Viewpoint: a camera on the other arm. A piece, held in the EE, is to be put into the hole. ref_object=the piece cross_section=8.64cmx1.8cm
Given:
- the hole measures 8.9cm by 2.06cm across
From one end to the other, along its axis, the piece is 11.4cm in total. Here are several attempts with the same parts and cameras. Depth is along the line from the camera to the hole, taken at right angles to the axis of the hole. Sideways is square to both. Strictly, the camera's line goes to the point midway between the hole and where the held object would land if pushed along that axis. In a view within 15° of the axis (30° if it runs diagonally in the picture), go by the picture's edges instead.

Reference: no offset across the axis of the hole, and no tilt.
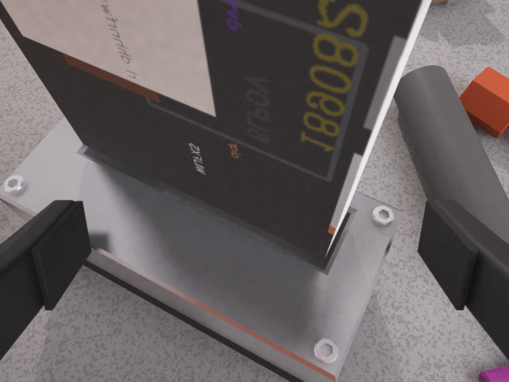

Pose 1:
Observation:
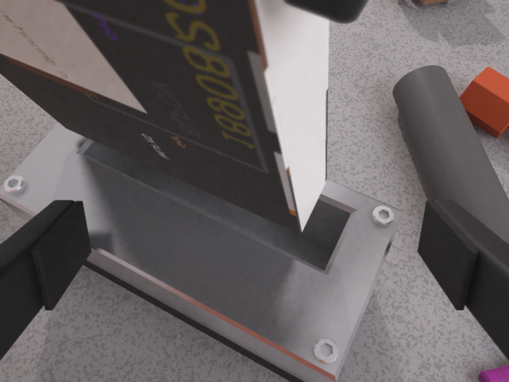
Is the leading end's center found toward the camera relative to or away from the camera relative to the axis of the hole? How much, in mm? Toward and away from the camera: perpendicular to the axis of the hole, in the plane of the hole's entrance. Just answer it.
Away, 7.3 mm

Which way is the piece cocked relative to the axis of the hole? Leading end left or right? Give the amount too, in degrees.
Right, 10 degrees

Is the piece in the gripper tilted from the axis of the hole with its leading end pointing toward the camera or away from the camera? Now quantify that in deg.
Away, 6 degrees
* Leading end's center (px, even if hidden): (187, 153)
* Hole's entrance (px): (210, 180)
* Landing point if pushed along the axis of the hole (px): (191, 165)

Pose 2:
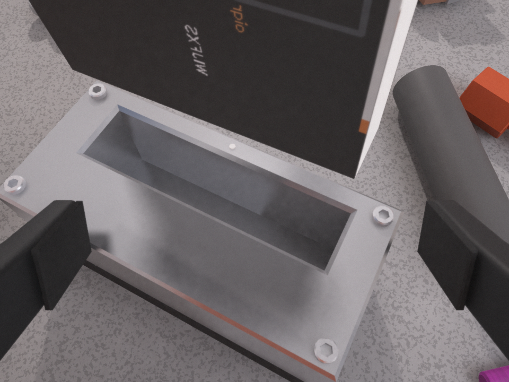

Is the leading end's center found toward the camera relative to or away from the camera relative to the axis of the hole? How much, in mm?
Away, 8.9 mm

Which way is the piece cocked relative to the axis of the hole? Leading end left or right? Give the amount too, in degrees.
Right, 3 degrees
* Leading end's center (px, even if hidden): (215, 96)
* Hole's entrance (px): (210, 180)
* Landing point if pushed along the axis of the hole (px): (224, 154)

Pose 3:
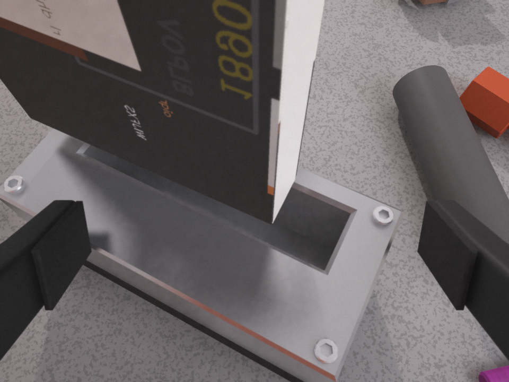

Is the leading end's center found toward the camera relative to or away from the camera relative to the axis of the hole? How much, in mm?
Away, 12.3 mm

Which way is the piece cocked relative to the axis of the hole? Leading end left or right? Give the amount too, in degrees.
Left, 1 degree

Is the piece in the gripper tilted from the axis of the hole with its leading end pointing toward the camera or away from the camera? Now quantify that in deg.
Away, 1 degree
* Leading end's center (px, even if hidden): (158, 147)
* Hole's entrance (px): (210, 180)
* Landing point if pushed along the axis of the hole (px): (164, 160)

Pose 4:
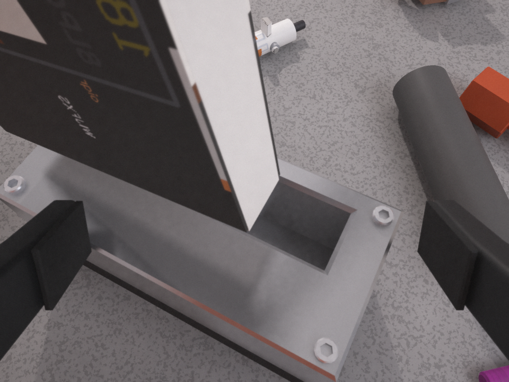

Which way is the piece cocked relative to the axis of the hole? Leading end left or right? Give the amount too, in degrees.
Right, 5 degrees

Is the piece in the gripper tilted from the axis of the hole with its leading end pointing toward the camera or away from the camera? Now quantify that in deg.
Toward, 7 degrees
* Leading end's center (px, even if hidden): (130, 152)
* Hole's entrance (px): (210, 180)
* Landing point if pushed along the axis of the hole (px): (146, 184)

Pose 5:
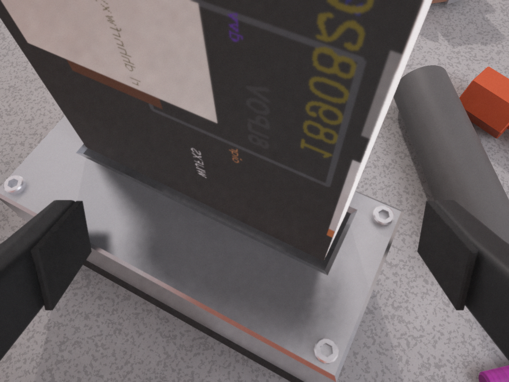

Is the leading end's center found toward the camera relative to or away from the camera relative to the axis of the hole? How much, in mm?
Away, 0.2 mm

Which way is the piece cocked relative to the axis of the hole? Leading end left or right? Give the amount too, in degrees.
0 degrees

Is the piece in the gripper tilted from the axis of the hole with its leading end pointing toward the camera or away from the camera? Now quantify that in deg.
0 degrees
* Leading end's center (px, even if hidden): (210, 179)
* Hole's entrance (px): (210, 180)
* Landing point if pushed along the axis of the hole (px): (210, 179)

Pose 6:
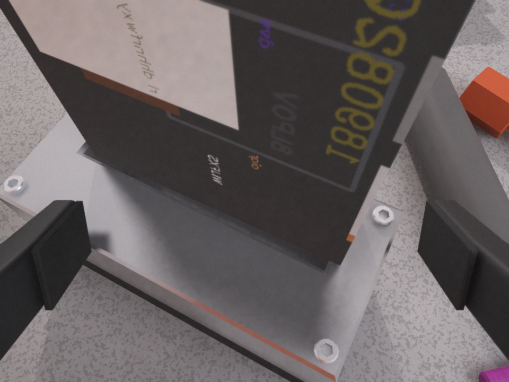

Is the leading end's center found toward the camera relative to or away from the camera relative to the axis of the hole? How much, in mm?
Toward, 2.9 mm

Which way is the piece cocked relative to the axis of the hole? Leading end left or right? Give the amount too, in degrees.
0 degrees

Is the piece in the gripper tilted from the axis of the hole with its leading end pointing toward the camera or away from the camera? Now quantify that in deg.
0 degrees
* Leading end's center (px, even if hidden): (222, 184)
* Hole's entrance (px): (210, 180)
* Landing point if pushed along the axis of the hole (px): (222, 185)

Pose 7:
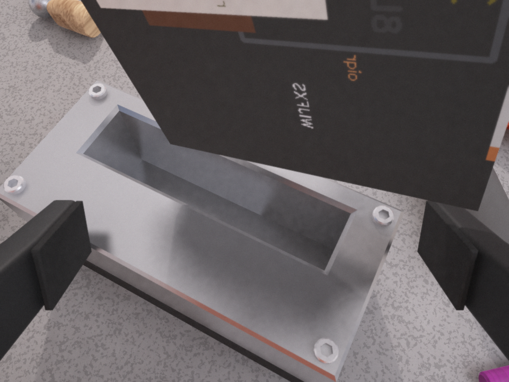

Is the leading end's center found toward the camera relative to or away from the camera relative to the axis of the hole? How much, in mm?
Toward, 2.5 mm

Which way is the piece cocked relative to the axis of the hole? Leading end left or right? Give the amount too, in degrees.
Right, 13 degrees

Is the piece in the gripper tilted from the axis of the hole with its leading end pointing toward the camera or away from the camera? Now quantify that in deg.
Toward, 7 degrees
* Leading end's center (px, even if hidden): (311, 149)
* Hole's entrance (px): (210, 180)
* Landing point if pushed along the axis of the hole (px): (305, 184)
